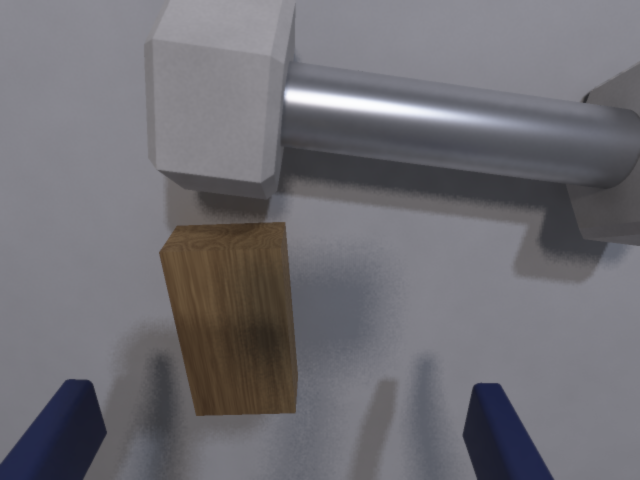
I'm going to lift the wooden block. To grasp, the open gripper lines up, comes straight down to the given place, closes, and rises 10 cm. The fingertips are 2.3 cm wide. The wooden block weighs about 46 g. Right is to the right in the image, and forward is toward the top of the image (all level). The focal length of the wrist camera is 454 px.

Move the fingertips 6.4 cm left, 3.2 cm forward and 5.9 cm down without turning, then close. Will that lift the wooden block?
No.
